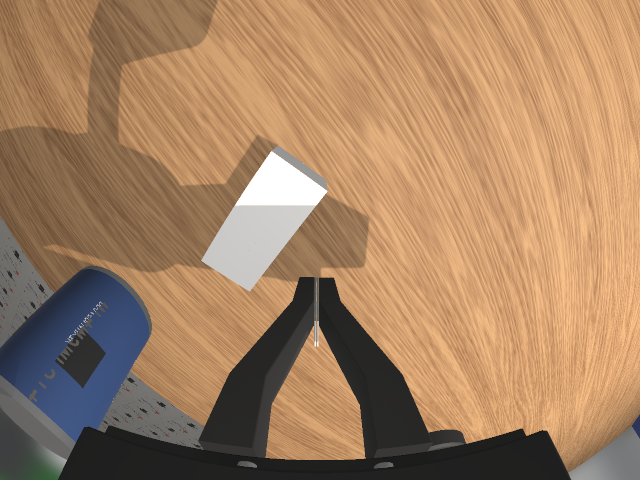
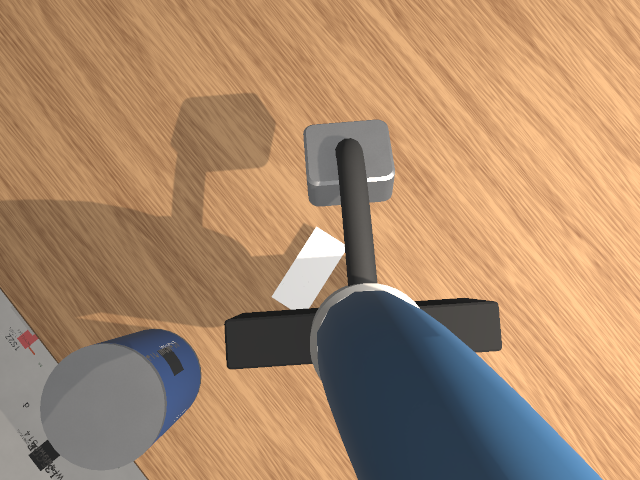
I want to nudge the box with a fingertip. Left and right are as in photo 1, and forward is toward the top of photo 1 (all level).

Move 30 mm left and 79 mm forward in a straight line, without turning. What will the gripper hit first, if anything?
The box
